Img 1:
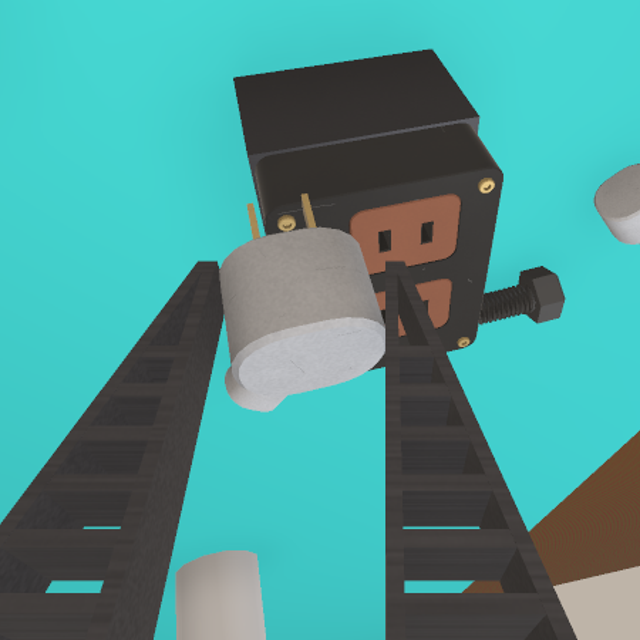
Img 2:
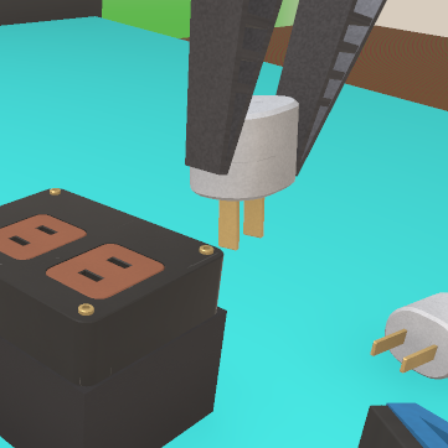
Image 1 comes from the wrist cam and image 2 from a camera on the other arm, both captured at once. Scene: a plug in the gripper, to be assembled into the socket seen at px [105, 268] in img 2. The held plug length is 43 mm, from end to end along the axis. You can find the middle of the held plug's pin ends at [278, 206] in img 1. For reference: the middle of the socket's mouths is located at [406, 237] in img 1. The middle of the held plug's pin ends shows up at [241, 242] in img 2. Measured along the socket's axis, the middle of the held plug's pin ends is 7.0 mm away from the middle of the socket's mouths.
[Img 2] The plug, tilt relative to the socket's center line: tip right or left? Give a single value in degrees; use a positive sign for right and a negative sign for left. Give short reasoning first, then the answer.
Tip at [241, 242]
30 mm back along its center line: [242, 147]
If it were straight, that would be at [254, 149]
The difference has a component of 11.3 px left
At about 3.58 px/mm, that's 11.3 / 3.58 = 3.2 mm
Its tail end leans asin(3.2 / 30) = 6° that way, so its tip points right
Answer: 6

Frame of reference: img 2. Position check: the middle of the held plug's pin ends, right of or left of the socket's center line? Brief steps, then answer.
Tip at [241, 242], socket at [105, 268]
Gap along the axis ≈ 7.0 mm
Pushed straight in, it lands at [238, 261]
Its miss has a component of 132.1 px right
Scale that way ≈ 3.23 px/mm
Offset = 132.1 / 3.23 = 40.9 mm
Answer: right

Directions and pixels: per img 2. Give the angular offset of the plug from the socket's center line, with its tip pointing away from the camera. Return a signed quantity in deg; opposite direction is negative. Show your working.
If it were straight, the plug would be seen about 65° from end-on
It's seen about 69° from end-on
Its tail end leans 69 - 65 = 4° away from the camera, so its tip points toward the camera
Answer: -4

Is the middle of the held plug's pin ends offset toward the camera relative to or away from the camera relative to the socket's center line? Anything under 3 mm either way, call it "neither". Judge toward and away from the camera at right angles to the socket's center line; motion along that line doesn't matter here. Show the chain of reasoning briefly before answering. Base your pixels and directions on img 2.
Img 2: tip at [241, 242], socket at [105, 268]
Img 1: tip at [278, 206], socket at [406, 237]
Let g be the gap along the axis, d the offset away from img 2's camera, and s the offset to the right in img 2
s ≈ 40.9 mm
In img 2 it looks 9.7 mm out along the axis: 0.88 g + 0.47 d - 0.05 s = 9.7
In img 1 it looks -25.0 mm across the axis (right is positive): -0.94 d - 0.34 s = -25.0
Solving: g = 7.0 mm, d = 11.8 mm
Answer: away
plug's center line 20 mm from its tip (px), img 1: [293, 272]
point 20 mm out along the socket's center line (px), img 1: [427, 287]
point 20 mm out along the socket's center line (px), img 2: [107, 210]
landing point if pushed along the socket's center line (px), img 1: [274, 188]
